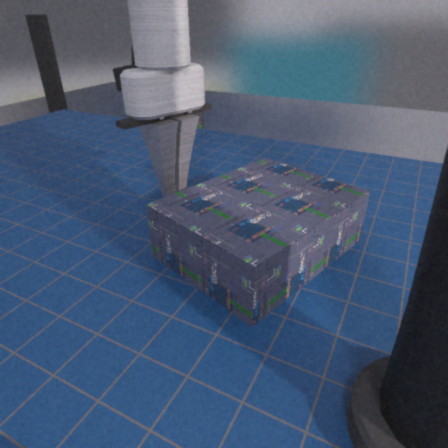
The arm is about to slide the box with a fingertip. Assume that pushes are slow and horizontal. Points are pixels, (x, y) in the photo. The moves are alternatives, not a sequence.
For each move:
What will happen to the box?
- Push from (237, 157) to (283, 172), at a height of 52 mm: It slides, and turns clockwise by about 15° (seen from above).
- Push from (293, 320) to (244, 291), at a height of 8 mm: It slides, and turns clockwise by about 15° (seen from above).
